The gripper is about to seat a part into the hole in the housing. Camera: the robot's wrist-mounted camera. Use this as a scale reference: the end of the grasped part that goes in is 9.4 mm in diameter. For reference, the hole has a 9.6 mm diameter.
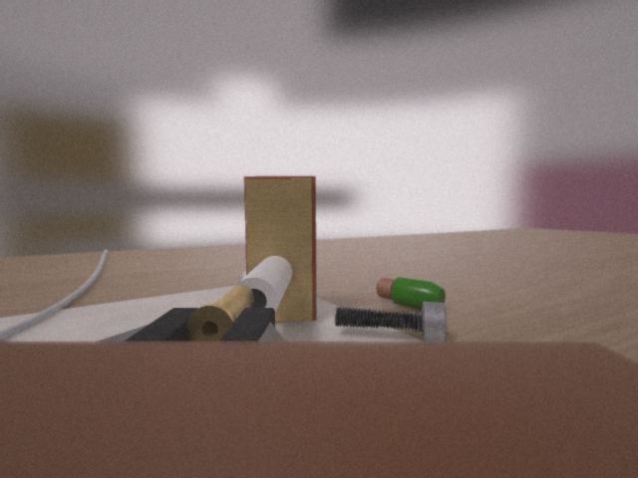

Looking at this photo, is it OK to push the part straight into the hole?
Not yet. Move the part 4.2 mm to the right and 1.9 mm toward the bottom of the picture. Then guide it straight in.
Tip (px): (241, 297)
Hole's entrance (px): (254, 301)
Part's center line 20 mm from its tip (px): (225, 313)
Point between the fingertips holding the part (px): (223, 318)
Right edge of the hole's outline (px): (266, 301)
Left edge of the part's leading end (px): (228, 297)
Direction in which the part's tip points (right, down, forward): [0.02, -0.07, 1.00]
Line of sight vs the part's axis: 19.6°
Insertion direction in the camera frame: [0.01, -0.10, 1.00]
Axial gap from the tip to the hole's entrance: 2.0 mm
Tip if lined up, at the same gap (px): (252, 302)
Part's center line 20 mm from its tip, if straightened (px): (225, 315)
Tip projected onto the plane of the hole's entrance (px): (242, 296)
